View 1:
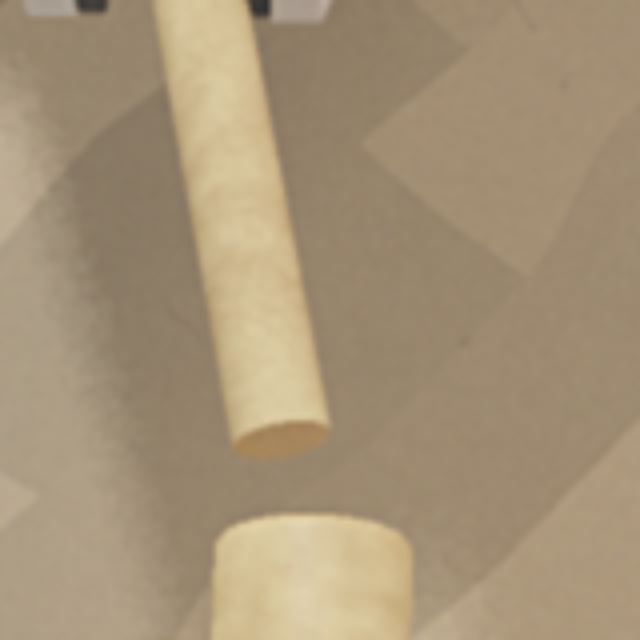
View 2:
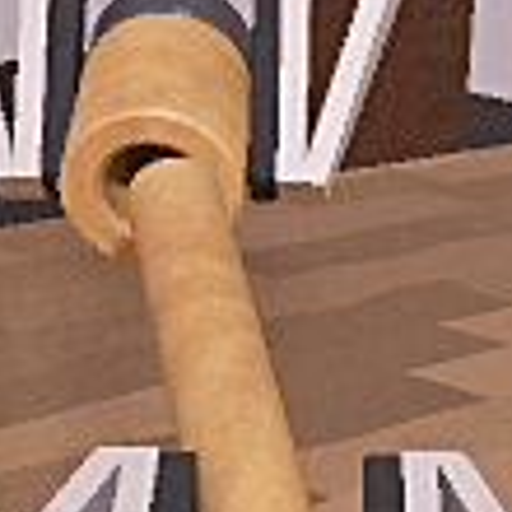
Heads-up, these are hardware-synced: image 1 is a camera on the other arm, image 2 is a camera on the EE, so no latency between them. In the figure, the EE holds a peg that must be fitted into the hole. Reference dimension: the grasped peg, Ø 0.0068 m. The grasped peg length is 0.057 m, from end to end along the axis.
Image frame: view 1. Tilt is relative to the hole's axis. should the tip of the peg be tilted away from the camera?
yes
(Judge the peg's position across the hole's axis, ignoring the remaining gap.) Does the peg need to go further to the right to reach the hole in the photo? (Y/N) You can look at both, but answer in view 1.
Y
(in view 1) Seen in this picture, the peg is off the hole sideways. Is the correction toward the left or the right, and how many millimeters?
Toward the right, 2.4 mm
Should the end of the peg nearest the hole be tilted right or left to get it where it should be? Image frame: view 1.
left
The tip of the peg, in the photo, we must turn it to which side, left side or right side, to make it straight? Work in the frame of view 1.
left
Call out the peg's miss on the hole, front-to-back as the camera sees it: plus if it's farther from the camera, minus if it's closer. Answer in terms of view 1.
-3.0 mm
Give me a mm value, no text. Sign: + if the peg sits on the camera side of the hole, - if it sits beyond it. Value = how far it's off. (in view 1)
3.0
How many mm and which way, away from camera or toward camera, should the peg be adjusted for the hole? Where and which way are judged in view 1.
3.0 mm away from the camera.
